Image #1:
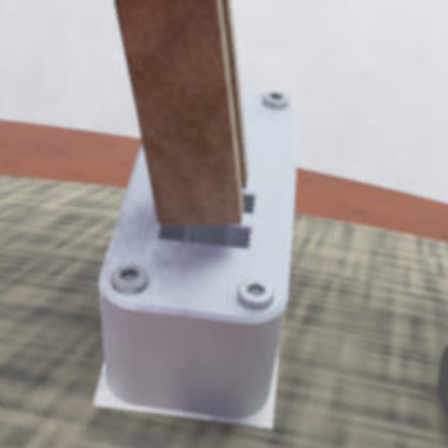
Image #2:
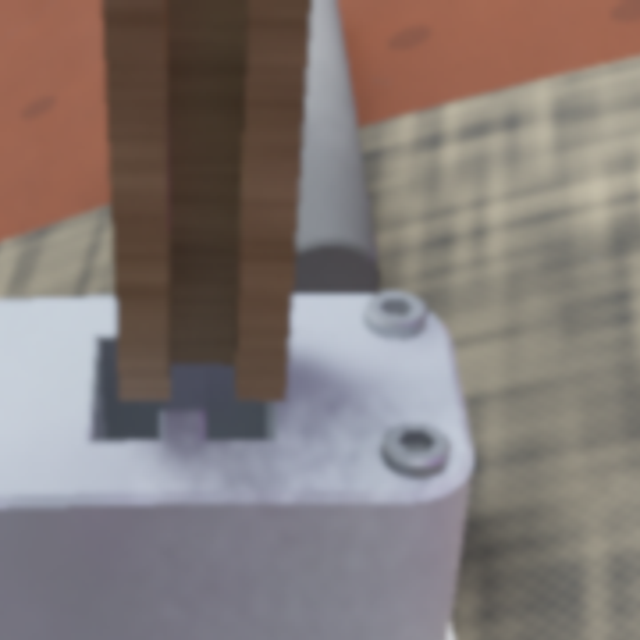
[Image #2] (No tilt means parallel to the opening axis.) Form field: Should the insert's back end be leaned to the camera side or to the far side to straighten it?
The back end should be leaned 9° to the far side.
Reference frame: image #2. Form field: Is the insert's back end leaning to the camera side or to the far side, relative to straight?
The back end leans 9° to the camera side.
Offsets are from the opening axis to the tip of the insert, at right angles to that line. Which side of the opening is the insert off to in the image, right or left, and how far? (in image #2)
Right, 1.9 mm
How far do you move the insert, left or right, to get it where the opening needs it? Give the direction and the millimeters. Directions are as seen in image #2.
1.9 mm left
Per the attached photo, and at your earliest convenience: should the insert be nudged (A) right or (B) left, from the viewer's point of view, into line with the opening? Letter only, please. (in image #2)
B
